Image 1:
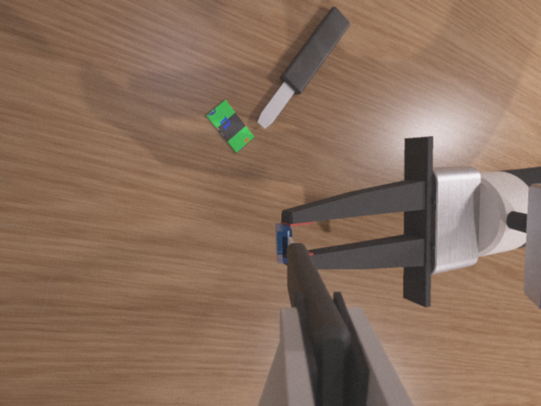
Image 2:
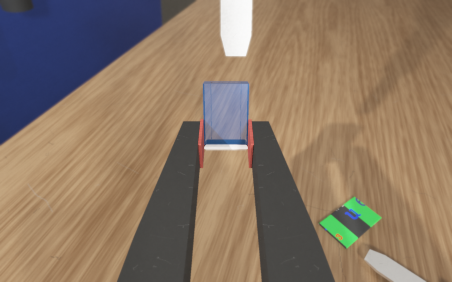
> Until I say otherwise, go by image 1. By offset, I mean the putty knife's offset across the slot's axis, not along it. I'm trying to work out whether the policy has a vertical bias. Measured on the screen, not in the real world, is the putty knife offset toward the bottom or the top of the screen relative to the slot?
Top
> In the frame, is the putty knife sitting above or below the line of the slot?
Above
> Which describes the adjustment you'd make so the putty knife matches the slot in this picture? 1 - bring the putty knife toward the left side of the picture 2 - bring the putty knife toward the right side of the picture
1
